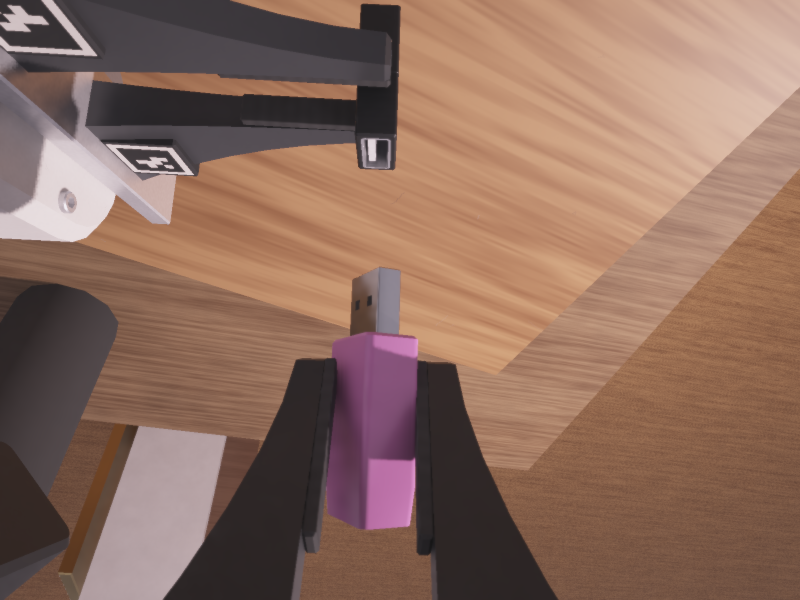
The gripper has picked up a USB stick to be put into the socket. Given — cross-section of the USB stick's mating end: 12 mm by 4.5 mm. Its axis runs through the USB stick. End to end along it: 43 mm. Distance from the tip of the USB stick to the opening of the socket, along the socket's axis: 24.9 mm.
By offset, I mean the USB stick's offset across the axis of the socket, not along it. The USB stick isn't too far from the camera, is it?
No, it isn't.

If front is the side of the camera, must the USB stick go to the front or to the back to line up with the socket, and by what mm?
To the back, 1.8 mm.

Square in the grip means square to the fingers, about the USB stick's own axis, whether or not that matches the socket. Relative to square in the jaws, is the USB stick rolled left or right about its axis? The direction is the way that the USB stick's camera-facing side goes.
right

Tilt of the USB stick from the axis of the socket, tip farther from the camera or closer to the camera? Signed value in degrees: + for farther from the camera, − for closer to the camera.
0

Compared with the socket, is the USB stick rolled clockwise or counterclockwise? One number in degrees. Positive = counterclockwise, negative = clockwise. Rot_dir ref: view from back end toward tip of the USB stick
-27

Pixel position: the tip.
(375, 274)

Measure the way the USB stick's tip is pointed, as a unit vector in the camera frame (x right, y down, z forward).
[0.03, -0.98, 0.19]

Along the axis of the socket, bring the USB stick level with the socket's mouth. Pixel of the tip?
(380, 150)

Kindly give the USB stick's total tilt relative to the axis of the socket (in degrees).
0°
